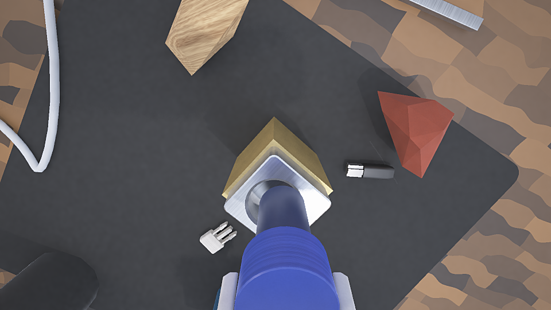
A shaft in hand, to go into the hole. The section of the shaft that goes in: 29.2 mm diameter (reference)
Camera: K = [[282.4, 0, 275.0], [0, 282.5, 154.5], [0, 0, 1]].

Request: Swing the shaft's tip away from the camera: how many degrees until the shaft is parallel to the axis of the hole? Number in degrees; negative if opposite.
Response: 0

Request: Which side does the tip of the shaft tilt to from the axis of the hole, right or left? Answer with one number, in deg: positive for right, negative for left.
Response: 0

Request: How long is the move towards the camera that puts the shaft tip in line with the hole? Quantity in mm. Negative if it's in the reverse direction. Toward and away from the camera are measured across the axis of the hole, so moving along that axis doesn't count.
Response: 1

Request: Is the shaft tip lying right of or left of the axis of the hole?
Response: right

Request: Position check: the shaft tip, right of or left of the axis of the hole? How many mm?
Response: 5 mm right
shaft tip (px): (282, 206)
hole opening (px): (274, 205)
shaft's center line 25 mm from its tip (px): (283, 228)
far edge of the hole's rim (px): (274, 227)
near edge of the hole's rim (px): (273, 181)
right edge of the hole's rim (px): (300, 204)
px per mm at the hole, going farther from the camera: 1.4
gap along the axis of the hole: 1 mm
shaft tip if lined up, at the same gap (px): (274, 205)
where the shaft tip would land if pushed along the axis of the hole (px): (282, 206)
